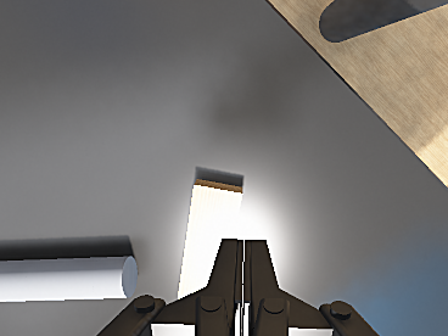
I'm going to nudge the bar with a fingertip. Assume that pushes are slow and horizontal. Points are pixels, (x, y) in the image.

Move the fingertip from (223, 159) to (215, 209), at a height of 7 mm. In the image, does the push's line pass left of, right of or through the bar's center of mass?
Through it

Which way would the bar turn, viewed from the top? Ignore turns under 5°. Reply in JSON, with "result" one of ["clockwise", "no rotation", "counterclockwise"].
{"result": "no rotation"}
